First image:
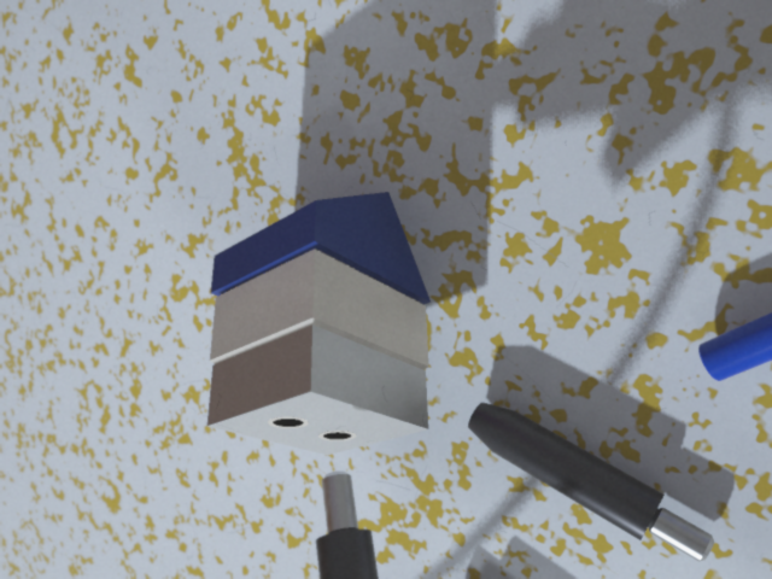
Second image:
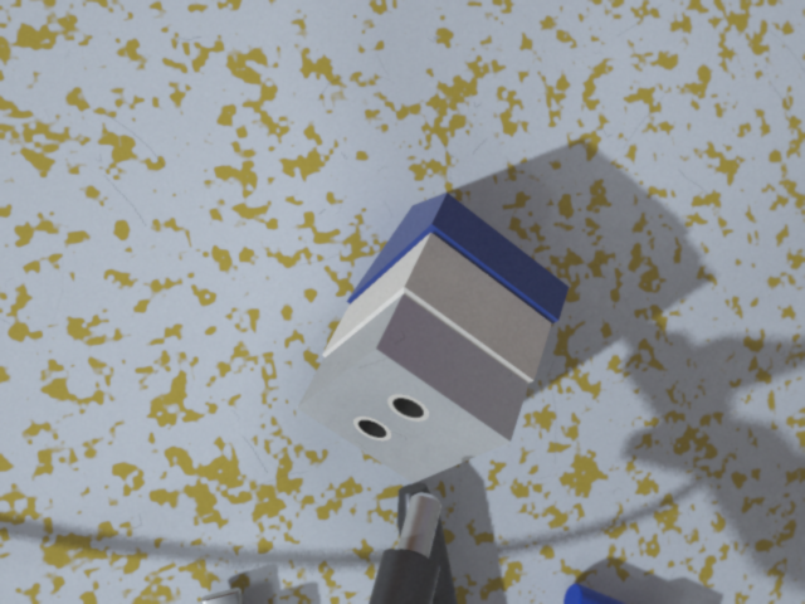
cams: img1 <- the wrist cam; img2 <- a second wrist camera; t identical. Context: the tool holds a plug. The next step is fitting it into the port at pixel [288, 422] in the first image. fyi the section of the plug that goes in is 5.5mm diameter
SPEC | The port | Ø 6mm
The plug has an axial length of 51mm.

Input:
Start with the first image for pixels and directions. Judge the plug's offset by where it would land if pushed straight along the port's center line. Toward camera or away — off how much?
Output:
6.1 mm toward the camera.

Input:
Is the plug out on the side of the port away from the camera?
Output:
No

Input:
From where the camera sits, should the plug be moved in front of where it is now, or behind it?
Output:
behind

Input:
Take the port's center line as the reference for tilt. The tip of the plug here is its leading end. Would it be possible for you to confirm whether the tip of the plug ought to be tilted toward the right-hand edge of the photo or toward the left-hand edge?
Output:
It ought to be tilted toward the right-hand edge.

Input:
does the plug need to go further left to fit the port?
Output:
yes

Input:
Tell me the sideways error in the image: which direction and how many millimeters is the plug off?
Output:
Right, 9.1 mm

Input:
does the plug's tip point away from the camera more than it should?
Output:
yes
